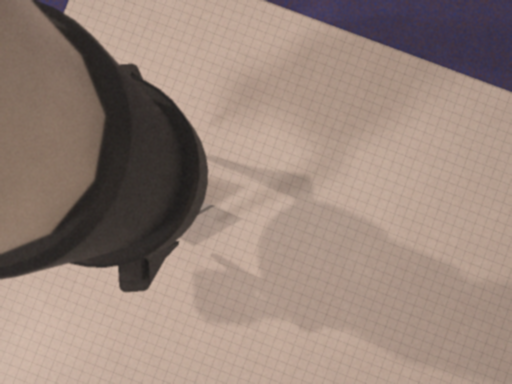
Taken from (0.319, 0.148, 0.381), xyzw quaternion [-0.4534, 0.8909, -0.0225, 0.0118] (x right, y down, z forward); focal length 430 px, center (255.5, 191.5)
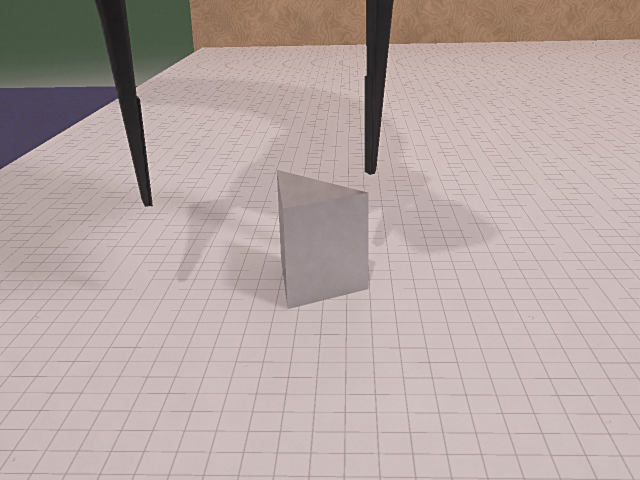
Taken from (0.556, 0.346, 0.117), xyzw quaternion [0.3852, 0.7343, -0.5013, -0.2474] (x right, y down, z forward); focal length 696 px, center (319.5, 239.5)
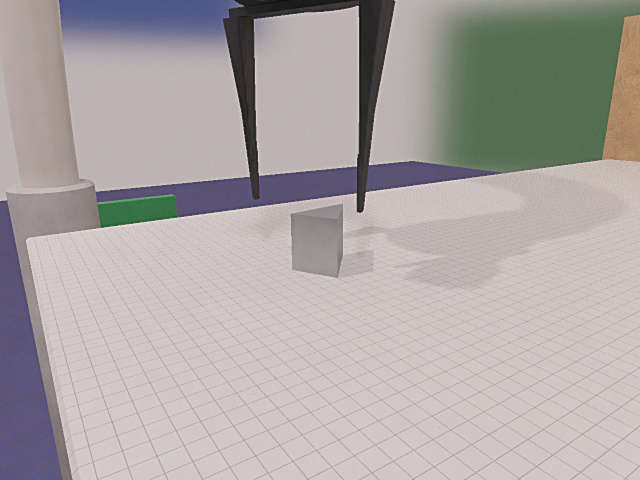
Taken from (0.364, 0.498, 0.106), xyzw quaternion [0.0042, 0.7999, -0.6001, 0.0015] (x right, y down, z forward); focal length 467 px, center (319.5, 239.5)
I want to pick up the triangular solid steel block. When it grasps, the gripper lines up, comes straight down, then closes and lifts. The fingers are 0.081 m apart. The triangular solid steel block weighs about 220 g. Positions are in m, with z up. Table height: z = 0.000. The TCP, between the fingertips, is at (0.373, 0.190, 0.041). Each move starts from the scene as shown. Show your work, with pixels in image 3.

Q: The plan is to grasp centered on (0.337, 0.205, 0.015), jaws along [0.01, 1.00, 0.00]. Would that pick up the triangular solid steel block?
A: Open fingertips: (364, 269) and (354, 232)
Their height above the table: 0.015 m
Way in: clear.
Between the pads: nothing. They close 0.007 m to the side of it.
Answer: No.

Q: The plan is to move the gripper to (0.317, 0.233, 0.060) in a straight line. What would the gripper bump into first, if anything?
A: Path of the gripper's tip: (304, 205) to (400, 188)
Height above the table: 0.041 m to 0.060 m
Nothing is in the way.
Answer: Nothing

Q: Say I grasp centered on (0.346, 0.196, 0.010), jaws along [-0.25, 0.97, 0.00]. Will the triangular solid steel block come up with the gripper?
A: Open fingertips: (329, 235) and (366, 271)
Their height above the table: 0.010 m
Way in: clear.
The fingers overlap it by 0.029 m from their tips.
Width at the pads: 0.015 m
Once gripped, the pads press on it about 20° from head-on.
Weight: about 220 g
Center of mass: (324, 239), 0.019 m horizontally from the middle of where it's gripped
The pads can hold that.
Answer: Yes

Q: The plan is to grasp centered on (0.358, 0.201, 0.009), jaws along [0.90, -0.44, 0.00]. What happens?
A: Open fingertips: (276, 248) and (385, 264)
Their height above the table: 0.009 m
Way in: clear.
The fingers overlap it by 0.030 m from their tips.
Width at the pads: 0.023 m
Once gripped, the pads press on it about 20° from head-on.
Weight: about 220 g
Center of mass: (324, 239), 0.000 m horizontally from the middle of where it's gripped
The pads can hold that.
Answer: It's held firmly, and lifts cleanly.

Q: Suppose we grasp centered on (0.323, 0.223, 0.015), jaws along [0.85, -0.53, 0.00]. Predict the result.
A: Open fingertips: (328, 246) and (449, 267)
Their height above the table: 0.015 m
Way in: a finger hits the triangular solid steel block at (329, 212).
Answer: A finger hits the triangular solid steel block on the way in.

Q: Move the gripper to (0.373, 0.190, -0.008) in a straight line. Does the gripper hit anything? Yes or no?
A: Path of the gripper's tip: (304, 205) to (305, 273)
Height above the table: 0.041 m to -0.008 m
After 0.042 m, a finger hits the table at (257, 254).
Answer: Yes
